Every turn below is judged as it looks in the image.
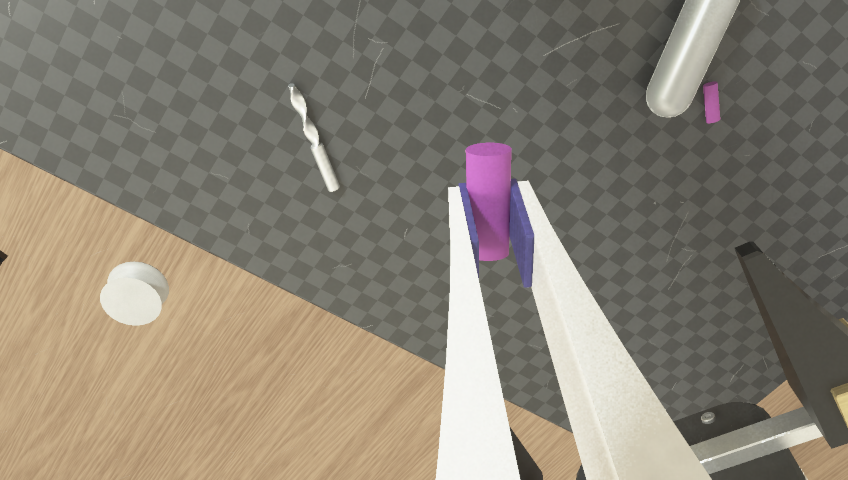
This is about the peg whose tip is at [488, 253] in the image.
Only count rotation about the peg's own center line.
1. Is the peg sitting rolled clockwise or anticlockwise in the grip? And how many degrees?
Clockwise, 7 degrees
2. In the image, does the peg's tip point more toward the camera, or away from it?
Away
